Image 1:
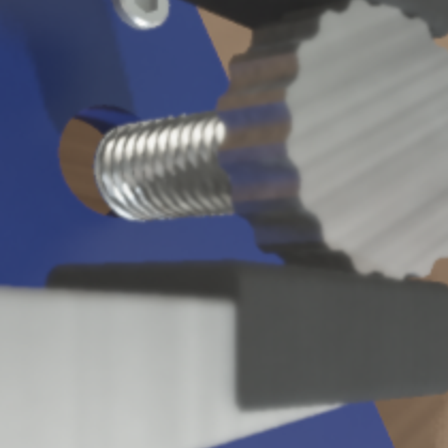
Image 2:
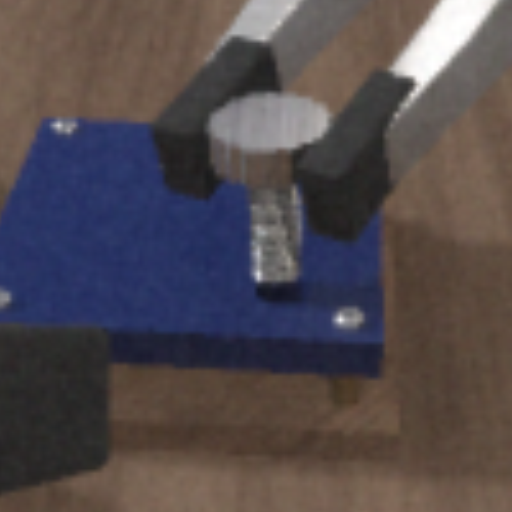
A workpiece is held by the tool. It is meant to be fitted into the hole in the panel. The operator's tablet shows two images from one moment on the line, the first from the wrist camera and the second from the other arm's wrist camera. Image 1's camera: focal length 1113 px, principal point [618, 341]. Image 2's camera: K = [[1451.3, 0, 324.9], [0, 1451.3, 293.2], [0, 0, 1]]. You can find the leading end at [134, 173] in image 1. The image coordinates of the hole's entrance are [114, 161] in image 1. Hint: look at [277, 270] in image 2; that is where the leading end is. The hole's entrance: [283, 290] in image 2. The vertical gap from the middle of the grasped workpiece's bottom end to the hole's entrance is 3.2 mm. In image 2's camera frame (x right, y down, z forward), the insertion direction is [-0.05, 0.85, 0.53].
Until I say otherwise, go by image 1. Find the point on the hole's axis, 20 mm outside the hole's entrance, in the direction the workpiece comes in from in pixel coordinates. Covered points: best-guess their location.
[266, 126]
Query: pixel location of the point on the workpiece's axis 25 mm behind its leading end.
[363, 145]
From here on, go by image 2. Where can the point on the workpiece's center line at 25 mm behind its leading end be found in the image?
[270, 137]
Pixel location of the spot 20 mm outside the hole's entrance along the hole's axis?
[287, 183]
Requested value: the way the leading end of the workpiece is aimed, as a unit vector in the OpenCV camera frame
[0.02, 0.82, 0.57]
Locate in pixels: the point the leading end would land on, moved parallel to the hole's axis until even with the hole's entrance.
[276, 287]
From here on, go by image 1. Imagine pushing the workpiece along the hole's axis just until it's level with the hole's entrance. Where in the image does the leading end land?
[112, 177]
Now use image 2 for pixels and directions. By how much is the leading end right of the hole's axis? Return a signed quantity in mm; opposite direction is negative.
-1
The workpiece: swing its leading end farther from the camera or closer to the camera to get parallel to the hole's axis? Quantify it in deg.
Closer, 3°
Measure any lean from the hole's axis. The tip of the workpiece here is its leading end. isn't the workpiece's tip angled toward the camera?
no
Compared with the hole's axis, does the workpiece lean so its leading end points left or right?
Right
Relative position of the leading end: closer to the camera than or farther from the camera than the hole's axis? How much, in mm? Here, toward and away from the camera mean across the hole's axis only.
Farther, 1 mm
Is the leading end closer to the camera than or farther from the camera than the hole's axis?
Farther
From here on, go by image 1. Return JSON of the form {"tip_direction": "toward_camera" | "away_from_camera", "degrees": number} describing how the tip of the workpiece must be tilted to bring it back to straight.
{"tip_direction": "away_from_camera", "degrees": 4}
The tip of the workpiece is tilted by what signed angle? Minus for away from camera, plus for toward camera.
+4°
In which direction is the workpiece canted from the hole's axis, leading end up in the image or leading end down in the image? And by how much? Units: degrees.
Up, 3°
